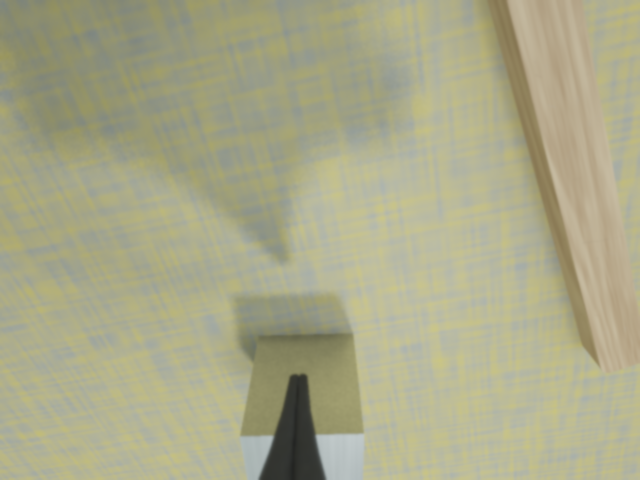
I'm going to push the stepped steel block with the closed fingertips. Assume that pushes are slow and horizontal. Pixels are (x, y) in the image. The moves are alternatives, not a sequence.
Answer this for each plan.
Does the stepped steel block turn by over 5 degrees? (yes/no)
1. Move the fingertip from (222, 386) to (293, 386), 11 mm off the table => yes
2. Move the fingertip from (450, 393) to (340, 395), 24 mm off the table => yes
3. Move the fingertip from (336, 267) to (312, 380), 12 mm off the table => no
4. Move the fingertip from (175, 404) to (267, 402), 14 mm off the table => no
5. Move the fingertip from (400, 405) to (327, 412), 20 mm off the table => no
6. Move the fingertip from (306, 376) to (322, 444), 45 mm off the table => yes
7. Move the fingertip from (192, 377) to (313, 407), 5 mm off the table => yes
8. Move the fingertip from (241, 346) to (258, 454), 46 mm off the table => yes
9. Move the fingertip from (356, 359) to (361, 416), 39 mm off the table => yes
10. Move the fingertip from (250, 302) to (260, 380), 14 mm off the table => yes
